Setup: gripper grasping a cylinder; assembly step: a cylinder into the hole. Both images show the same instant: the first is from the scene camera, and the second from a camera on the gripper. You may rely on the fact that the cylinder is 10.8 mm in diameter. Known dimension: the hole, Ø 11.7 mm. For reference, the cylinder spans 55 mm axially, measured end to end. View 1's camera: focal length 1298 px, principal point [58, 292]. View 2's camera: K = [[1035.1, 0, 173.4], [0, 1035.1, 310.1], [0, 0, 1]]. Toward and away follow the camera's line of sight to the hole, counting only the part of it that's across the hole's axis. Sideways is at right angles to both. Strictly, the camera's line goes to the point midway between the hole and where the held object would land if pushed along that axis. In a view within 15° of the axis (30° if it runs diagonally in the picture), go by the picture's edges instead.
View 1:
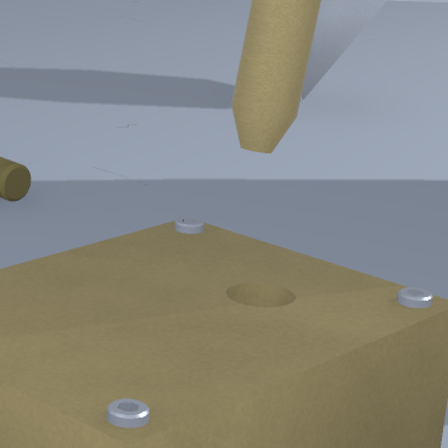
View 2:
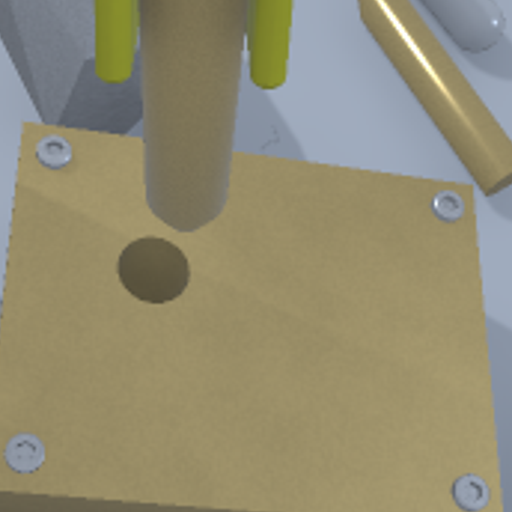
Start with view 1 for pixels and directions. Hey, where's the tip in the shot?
[256, 150]

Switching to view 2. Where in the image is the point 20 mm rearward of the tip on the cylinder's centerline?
[188, 133]

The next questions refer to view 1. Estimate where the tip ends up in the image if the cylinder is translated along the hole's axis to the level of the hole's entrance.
[245, 289]

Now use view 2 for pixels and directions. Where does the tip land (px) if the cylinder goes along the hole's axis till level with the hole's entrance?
[153, 288]

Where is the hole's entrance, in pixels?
[153, 269]

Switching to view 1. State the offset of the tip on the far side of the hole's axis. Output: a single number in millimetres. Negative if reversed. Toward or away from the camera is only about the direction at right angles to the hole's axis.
1.9

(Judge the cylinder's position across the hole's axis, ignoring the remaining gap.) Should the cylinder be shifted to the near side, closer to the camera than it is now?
Yes

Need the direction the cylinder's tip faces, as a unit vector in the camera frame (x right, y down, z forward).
[-0.16, 0.96, 0.23]

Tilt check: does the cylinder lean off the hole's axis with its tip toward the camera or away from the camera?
Toward

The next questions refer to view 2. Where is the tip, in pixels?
[185, 216]

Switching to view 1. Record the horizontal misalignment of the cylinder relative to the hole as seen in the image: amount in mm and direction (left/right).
2.7 mm left

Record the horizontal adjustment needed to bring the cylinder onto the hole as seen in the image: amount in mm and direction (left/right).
2.7 mm right

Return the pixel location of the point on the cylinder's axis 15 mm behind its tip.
[274, 58]

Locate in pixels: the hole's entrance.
[260, 294]

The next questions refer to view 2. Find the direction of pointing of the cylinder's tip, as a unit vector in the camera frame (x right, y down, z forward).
[-0.01, 0.40, 0.91]

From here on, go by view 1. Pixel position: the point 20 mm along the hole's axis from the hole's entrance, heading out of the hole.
[270, 179]

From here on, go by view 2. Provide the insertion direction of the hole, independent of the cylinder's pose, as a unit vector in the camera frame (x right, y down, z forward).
[-0.20, 0.39, 0.90]
